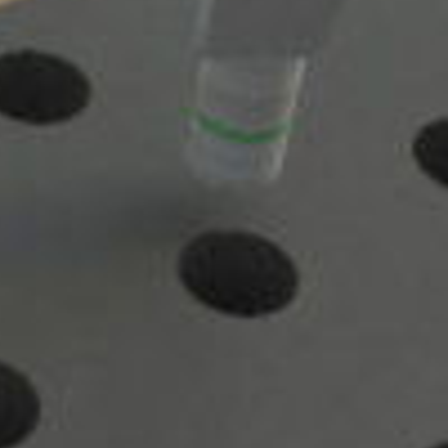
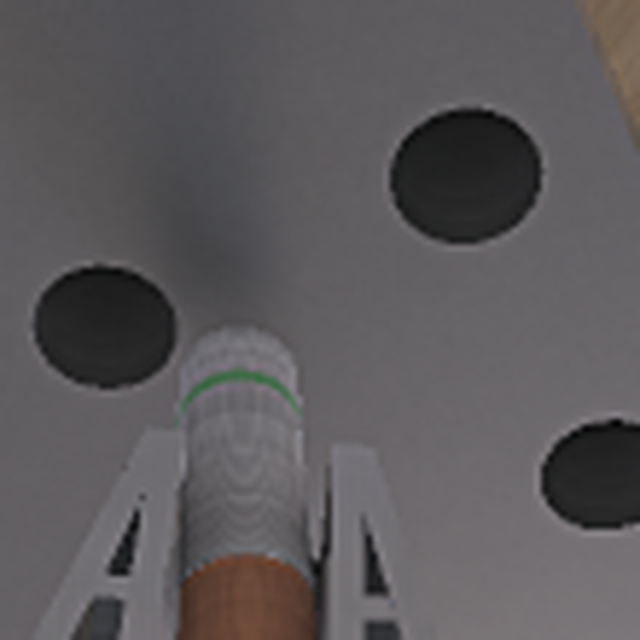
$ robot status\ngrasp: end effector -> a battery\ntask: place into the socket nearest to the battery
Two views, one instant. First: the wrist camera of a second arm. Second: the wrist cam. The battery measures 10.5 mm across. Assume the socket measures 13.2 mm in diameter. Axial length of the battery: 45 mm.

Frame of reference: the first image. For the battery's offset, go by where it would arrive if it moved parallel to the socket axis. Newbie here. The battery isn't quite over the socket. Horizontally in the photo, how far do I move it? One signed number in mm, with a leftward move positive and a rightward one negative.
-3 mm
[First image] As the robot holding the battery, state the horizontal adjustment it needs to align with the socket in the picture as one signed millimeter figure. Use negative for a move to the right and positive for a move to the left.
-3 mm
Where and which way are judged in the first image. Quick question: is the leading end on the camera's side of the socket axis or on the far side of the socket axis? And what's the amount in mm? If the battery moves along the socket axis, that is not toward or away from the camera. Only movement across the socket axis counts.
Far side, 12 mm
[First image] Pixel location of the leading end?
(231, 163)
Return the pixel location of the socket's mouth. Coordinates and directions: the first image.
(237, 272)
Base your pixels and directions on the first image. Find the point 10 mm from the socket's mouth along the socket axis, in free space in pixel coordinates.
(254, 205)
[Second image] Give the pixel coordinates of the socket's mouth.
(105, 328)
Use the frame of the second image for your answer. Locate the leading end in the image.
(237, 374)
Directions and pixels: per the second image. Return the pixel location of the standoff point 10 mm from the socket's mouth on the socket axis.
(96, 389)
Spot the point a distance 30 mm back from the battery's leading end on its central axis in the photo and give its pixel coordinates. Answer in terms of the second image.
(245, 590)
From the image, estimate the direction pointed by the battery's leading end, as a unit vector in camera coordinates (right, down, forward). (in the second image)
[-0.04, -0.57, 0.82]
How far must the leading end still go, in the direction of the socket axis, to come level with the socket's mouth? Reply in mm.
5 mm
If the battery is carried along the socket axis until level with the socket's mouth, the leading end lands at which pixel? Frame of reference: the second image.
(239, 346)
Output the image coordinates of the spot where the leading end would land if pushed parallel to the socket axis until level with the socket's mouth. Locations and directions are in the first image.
(224, 194)
